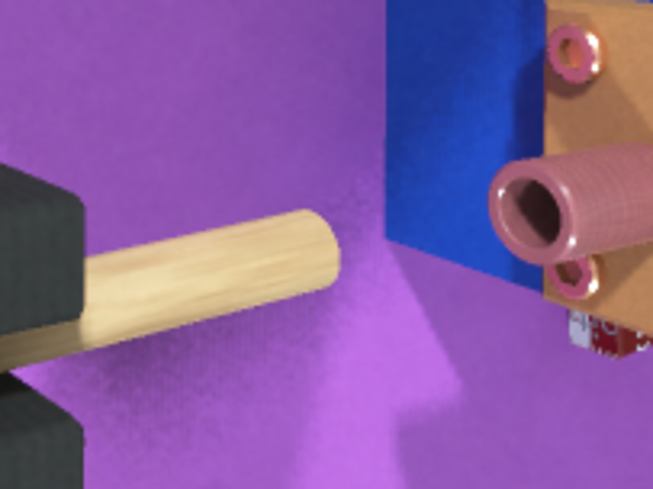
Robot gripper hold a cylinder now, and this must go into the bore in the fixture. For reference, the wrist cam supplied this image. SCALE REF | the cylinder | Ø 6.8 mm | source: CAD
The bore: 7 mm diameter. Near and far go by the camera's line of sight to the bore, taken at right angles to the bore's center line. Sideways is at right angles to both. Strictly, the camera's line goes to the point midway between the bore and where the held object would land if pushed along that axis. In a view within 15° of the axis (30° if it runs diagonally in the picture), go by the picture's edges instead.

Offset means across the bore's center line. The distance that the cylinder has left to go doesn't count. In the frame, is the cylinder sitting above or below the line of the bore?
Above

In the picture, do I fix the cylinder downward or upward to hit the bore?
Fix it downward in the picture.

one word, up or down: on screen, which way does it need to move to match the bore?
down

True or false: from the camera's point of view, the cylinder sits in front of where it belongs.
True

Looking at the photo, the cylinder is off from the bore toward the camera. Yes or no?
Yes

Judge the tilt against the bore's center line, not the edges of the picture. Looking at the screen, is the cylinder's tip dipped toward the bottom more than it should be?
No
